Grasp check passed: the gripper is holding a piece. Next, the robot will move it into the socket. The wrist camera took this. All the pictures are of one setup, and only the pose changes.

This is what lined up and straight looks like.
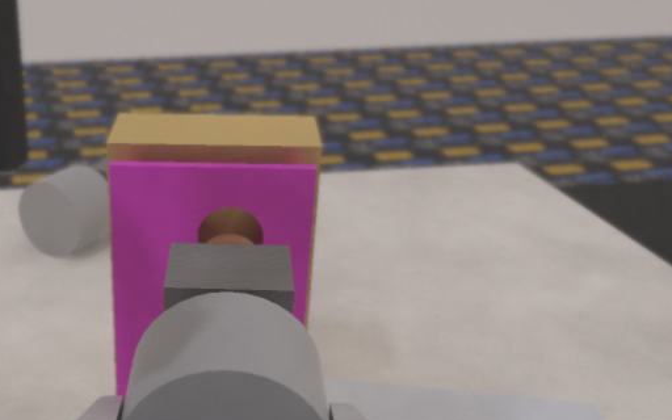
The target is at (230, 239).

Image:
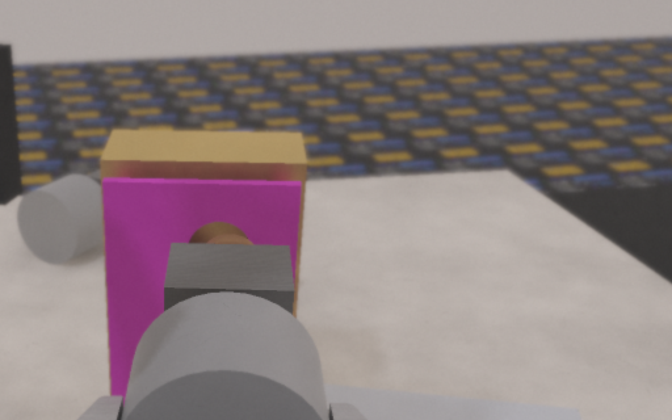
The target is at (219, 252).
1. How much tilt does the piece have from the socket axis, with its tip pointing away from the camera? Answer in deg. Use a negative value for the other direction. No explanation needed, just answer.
0
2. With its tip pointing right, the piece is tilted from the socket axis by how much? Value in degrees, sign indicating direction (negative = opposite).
0
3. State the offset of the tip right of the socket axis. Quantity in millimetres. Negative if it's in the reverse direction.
2.5

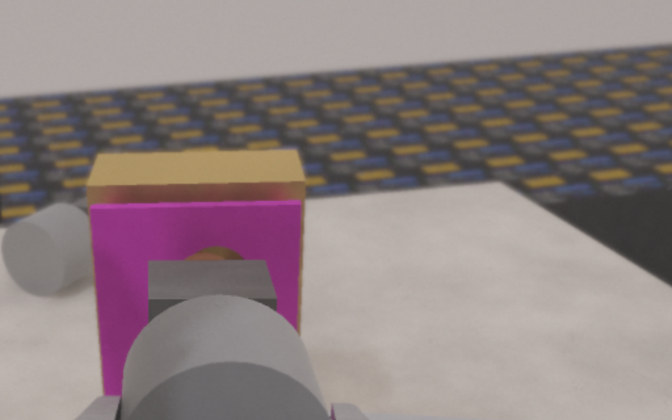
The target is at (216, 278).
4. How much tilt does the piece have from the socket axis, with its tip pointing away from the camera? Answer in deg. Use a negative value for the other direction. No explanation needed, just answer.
3
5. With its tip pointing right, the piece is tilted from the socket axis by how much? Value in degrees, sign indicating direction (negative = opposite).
-3
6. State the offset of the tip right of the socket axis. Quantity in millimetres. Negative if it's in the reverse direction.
-2.9

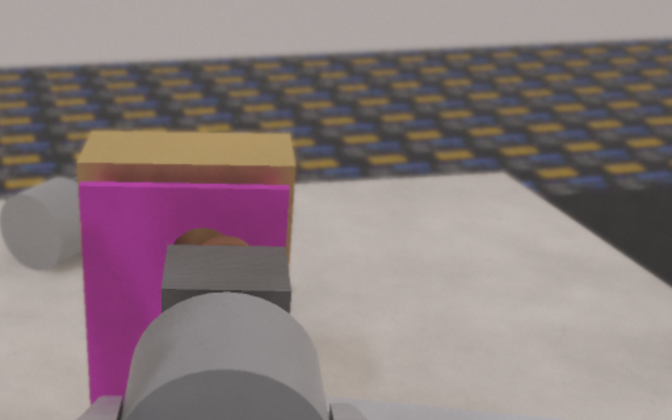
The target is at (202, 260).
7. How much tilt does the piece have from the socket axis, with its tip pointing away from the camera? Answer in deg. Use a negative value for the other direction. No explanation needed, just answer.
0
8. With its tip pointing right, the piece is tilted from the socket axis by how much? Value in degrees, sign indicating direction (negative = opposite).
0
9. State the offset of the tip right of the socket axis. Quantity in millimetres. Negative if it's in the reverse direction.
5.2

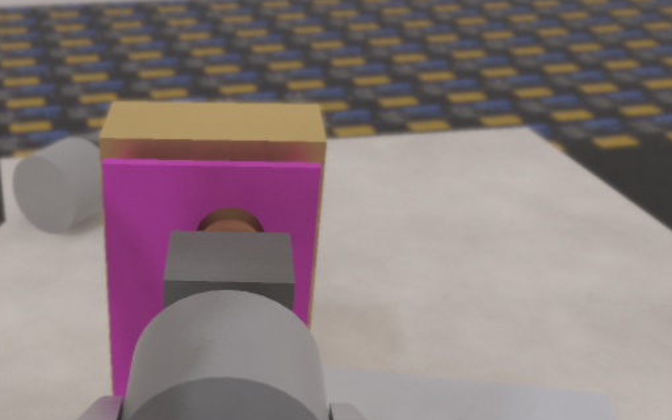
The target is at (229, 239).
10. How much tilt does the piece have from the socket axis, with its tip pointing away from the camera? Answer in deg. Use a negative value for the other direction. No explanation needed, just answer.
0
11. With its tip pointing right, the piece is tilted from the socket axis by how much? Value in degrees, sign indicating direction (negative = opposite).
0
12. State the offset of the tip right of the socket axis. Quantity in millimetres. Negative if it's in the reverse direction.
0.0

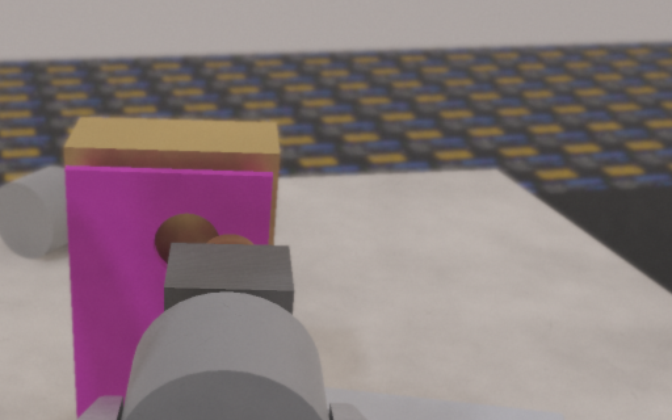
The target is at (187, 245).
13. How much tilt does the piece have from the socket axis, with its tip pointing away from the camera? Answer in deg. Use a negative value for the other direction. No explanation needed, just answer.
0
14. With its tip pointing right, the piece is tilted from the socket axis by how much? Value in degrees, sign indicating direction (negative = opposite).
0
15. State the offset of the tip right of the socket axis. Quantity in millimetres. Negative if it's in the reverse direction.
10.1

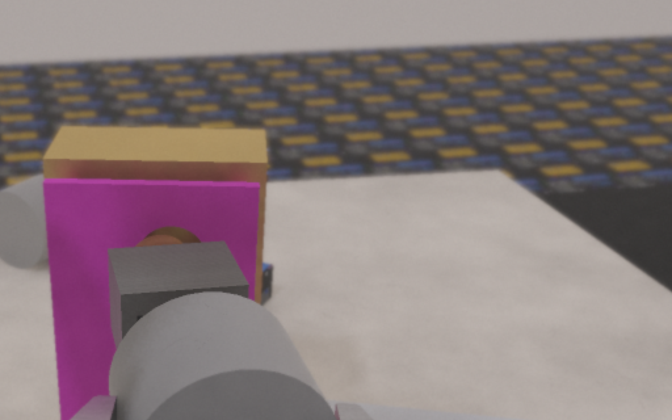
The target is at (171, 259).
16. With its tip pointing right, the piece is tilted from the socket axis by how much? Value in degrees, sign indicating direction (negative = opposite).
-13
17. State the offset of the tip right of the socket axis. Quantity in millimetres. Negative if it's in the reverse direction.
-2.7

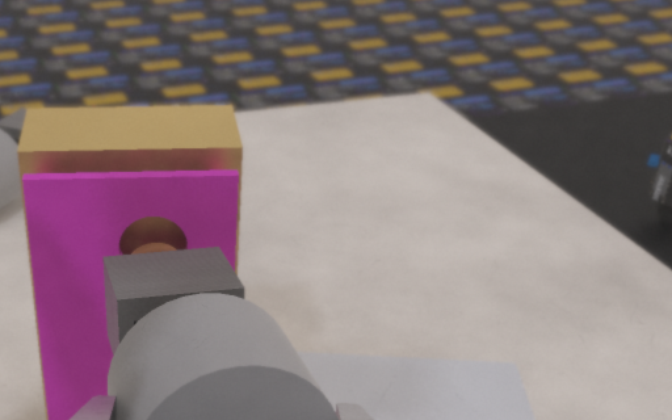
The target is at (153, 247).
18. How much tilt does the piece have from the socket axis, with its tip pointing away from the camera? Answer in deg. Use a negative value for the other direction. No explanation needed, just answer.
7
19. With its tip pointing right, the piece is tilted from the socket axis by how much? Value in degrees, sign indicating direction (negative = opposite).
-9
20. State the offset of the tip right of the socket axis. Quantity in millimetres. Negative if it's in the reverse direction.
-0.1
